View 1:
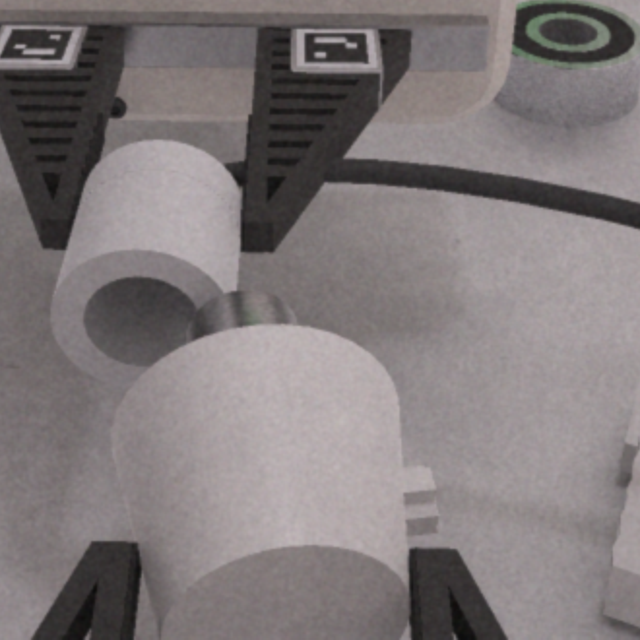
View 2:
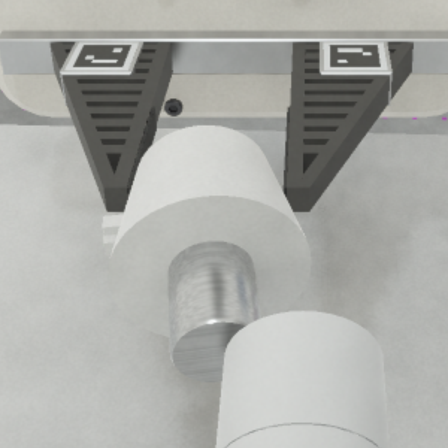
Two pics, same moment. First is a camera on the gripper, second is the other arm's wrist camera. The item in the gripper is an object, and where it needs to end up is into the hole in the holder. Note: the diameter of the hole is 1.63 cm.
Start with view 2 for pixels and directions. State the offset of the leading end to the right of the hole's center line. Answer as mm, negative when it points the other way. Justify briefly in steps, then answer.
Leading end at [218, 353], hole at [303, 362]
Gap along the axis ≈ 1.5 mm
Pushed straight in, it lands at [217, 360]
Its miss has a component of 86.6 px left
Scale that way ≈ 6.23 px/mm
Offset = 86.6 / 6.23 = 13.9 mm
So: -13.9

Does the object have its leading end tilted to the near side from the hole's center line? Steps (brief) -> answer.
Leading end at [218, 353]
30 mm back along its center line: [207, 225]
If it were straight, that would be at [231, 219]
The difference has a component of 6.0 px to the far side
At about 3.73 px/mm, that's 6.0 / 3.73 = 1.6 mm
Its tail end leans asin(1.6 / 30) = 3° that way, so its leading end points to the near side
So: Yes

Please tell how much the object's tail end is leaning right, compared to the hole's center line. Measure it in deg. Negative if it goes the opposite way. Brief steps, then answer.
Leading end at [218, 353]
30 mm back along its center line: [207, 225]
If it were straight, that would be at [231, 219]
The difference has a component of 23.9 px left
At about 5.31 px/mm, that's 23.9 / 5.31 = 4.5 mm
Its tail end leans asin(4.5 / 30) = 9° that way, so its leading end points right
So: -9
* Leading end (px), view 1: [241, 329]
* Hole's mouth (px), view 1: [142, 322]
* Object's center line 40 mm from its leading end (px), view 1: [281, 592]
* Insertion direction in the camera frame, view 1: [0.02, -0.48, 0.88]
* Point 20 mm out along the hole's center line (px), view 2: [304, 267]
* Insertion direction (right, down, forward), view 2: [0.00, 0.60, -0.80]
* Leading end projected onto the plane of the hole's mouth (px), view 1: [242, 322]

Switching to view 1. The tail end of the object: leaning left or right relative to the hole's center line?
Right
